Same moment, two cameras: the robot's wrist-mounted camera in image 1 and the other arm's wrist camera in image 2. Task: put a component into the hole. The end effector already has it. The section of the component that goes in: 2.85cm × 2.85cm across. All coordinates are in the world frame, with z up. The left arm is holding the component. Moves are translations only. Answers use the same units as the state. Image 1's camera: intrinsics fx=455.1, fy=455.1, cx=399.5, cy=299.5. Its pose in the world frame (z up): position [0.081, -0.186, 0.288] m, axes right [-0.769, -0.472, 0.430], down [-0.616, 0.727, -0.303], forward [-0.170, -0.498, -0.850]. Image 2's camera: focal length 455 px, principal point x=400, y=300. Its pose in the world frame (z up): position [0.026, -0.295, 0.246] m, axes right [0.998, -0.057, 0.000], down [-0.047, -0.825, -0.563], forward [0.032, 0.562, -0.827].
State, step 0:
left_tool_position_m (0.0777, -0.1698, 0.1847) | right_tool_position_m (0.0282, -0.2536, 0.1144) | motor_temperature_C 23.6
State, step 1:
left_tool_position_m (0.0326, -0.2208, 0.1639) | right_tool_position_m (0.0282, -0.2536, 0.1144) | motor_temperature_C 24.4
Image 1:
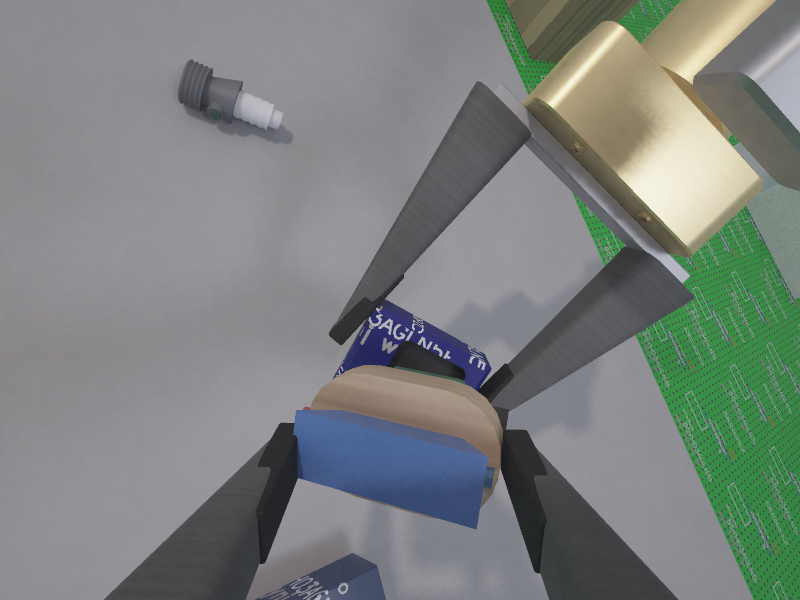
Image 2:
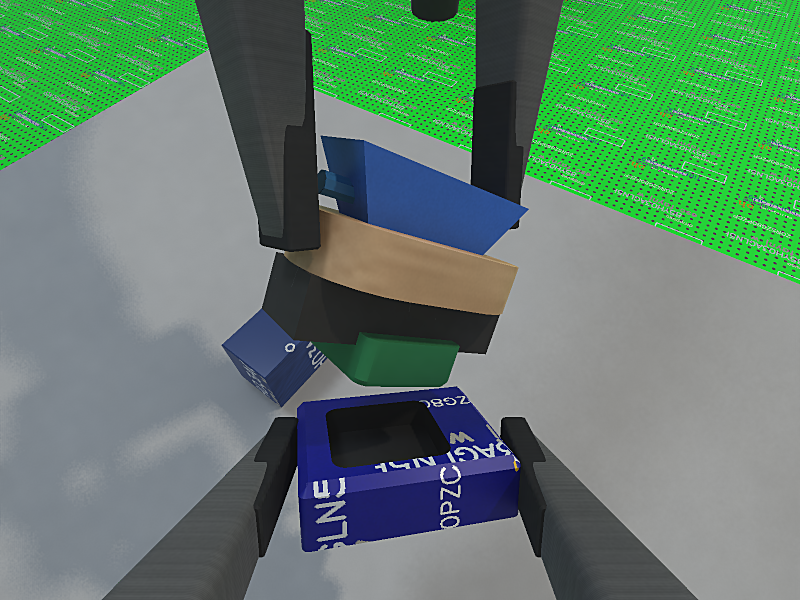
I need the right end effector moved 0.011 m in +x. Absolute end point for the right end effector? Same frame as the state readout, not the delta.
(0.0392, -0.2536, 0.1144)
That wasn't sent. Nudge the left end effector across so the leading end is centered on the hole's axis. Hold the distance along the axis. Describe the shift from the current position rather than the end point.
(0.0019, 0.0001, -0.0001)
